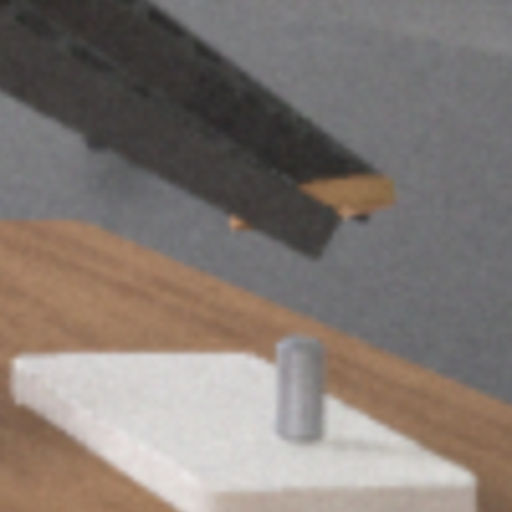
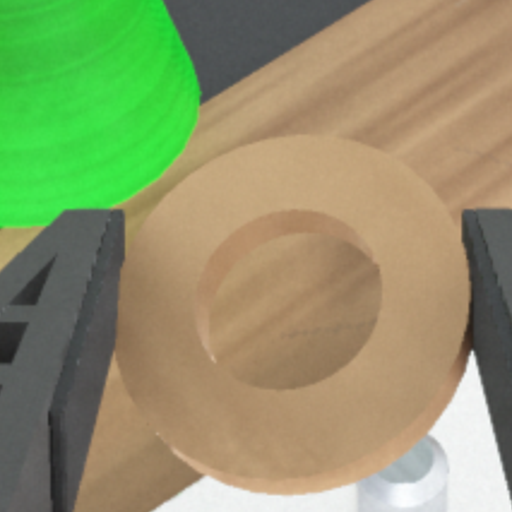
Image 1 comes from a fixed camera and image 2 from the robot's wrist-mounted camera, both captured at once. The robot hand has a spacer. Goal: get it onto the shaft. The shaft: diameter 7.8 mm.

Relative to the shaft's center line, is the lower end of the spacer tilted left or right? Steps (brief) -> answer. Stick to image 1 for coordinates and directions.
Lower end at (314, 215)
10 mm back along its center line: (302, 155)
If it were straight, that would be at (315, 155)
The difference has a component of 13.2 px left
At about 6.21 px/mm, that's 13.2 / 6.21 = 2.1 mm
Its upper end leans asin(2.1 / 10) = 12° that way, so its lower end points right
Answer: right

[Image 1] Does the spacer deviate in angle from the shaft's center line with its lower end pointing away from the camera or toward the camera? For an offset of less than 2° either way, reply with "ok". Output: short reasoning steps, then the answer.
If it were straight, the spacer would be seen about 81° from end-on
It's seen about 95° from end-on
Its upper end leans 95 - 81 = 14° away from the camera, so its lower end points toward the camera
Answer: toward

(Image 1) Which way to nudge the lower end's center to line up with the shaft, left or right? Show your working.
Lower end at (314, 215), shaft at (301, 339)
Gap along the axis ≈ 19.1 mm
Pushed straight on, it lands at (311, 331)
Its miss has a component of 10.1 px right
Scale that way ≈ 6.25 px/mm
Offset = 10.1 / 6.25 = 1.6 mm
Answer: left

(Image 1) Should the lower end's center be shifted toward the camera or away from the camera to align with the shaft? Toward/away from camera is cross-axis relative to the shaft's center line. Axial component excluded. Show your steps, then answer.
Image 1: lower end at (314, 215), shaft at (301, 339)
Image 2: lower end at (299, 318), shaft at (402, 456)
Let g be the gap along the axis, d the offset away from image 1's camera, and s the offset to the right in image 1
s ≈ 1.6 mm
In image 1 it looks 20.2 mm out along the axis: 0.98 g + 0.19 d = 20.2
In image 2 it looks -7.8 mm across the axis (right is positive): -0.96 d - 0.3 s = -7.8
Solving: g = 19.1 mm, d = 7.6 mm
Answer: toward
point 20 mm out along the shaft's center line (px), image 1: (304, 217)
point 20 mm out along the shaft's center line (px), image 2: (401, 304)
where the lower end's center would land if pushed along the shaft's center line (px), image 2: (308, 462)

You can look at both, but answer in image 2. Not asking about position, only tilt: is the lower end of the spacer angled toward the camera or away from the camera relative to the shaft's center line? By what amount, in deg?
16° away

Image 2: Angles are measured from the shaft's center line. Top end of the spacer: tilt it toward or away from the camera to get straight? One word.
away

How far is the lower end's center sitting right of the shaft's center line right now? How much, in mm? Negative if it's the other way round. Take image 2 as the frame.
-7.8

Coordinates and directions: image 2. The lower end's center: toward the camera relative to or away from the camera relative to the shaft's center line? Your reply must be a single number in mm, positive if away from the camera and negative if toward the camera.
-0.3
